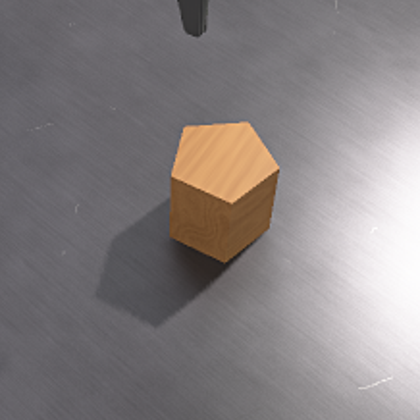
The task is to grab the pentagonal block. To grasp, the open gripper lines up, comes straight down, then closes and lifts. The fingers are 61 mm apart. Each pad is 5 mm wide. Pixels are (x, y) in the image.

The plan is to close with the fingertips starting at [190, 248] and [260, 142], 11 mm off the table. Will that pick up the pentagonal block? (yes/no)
yes
